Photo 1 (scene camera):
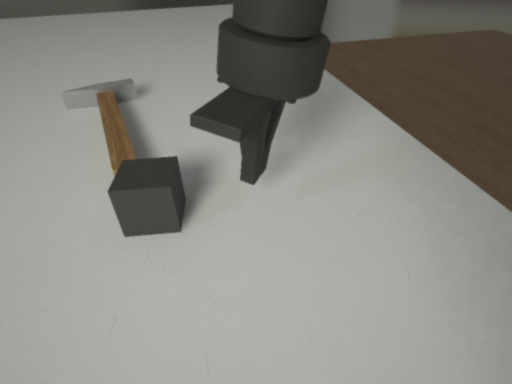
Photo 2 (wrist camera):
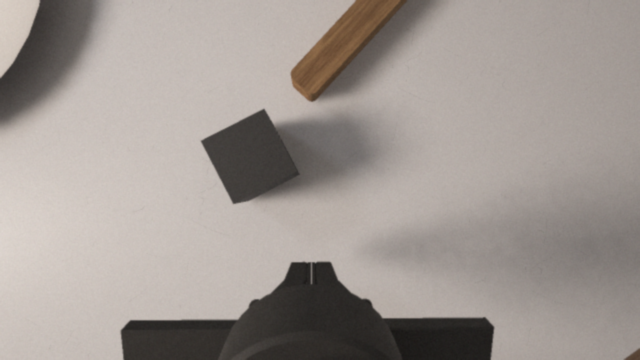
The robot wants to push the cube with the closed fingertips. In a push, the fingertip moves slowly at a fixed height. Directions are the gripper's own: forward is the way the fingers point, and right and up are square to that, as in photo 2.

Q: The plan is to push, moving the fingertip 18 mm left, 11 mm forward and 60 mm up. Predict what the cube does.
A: It slides, and turns counterclockwise by about 20° (seen from above).
